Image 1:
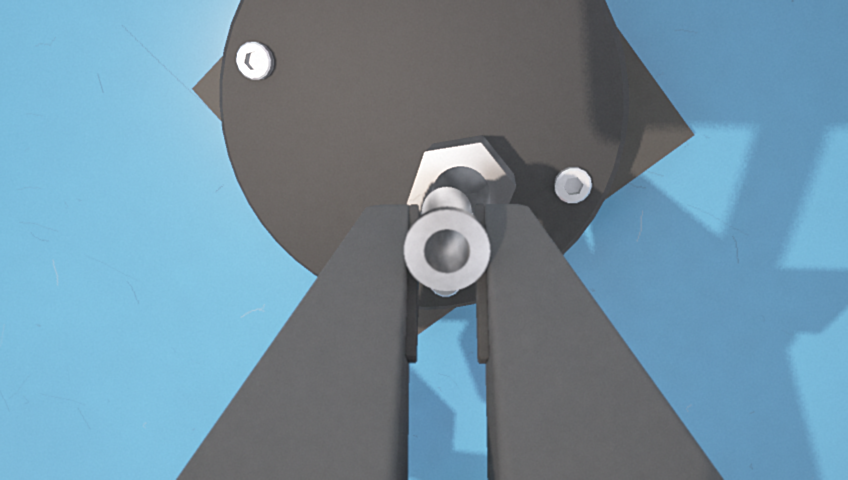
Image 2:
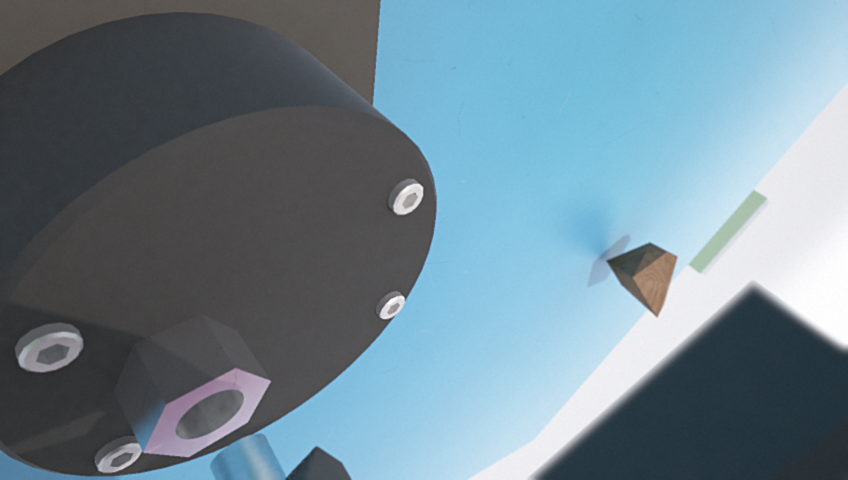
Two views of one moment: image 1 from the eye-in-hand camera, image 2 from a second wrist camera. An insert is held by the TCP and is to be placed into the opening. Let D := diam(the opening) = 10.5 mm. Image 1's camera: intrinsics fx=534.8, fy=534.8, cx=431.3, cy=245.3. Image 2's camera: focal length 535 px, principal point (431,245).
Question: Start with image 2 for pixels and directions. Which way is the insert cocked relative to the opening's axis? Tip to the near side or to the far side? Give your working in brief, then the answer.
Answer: If it were straight, the insert would be seen about 66° from end-on
It's seen about 69° from end-on
Its rear end leans 69 - 66 = 3° to the far side, so its tip points to the near side
Final answer: near side

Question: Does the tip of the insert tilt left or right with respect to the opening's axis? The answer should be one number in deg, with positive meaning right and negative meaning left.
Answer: 4

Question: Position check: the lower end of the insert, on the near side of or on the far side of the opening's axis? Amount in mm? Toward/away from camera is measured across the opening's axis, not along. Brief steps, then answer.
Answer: Image 2: tip at (238,452), opening at (211,414)
Image 1: tip at (446,211), opening at (460,195)
Let g be the gap along the axis, d the offset away from image 2's camera, and s the offset to the right in image 2
s ≈ 0.6 mm
In image 2 it looks 6.6 mm out along the axis: 0.88 g + 0.48 d = 6.6
In image 1 it looks 3.2 mm out along the axis: 0.23 g - 0.85 d - 0.48 s = 3.2
Solving: g = 8.5 mm, d = -1.8 mm
Final answer: 1.8 mm to the near side

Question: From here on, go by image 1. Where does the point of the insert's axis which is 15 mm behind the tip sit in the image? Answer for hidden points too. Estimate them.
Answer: (446,238)

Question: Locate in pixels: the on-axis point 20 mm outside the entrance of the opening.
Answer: (451,225)

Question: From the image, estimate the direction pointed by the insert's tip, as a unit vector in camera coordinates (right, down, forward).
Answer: [0.03, -0.31, 0.95]

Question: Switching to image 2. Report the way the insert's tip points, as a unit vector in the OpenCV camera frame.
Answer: [-0.58, -0.68, 0.45]

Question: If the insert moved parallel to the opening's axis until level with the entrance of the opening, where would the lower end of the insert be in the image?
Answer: (212,406)

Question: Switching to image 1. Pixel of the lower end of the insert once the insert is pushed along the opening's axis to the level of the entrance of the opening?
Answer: (451,199)
